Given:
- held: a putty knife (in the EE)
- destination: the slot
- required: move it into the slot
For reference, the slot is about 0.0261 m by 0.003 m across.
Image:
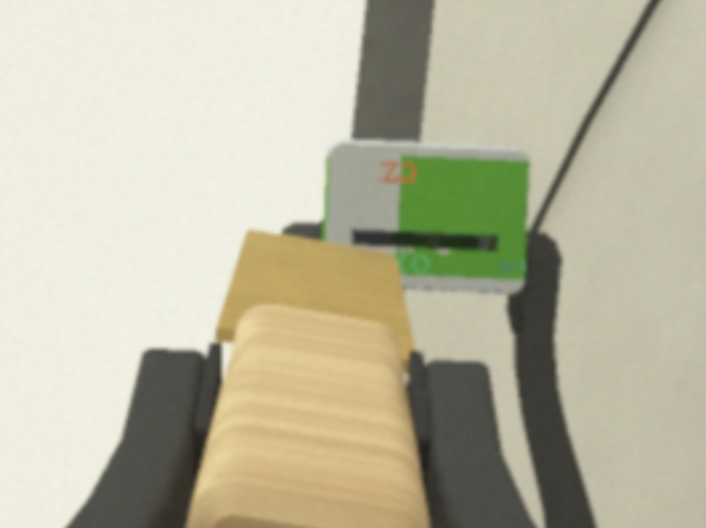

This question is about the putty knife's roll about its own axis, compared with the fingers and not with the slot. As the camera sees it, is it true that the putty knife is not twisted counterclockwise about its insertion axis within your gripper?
Yes
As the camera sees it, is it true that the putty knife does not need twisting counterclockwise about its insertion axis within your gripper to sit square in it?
No
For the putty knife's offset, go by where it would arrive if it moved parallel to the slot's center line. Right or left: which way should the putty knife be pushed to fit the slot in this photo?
It should be pushed to the right.
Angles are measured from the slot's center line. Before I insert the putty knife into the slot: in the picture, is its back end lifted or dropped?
Dropped
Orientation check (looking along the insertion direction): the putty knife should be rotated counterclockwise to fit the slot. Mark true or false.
True
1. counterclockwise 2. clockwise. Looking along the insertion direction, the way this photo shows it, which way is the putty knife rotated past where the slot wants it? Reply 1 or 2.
2
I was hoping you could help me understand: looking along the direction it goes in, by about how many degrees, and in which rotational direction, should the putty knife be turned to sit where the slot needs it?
8° counterclockwise
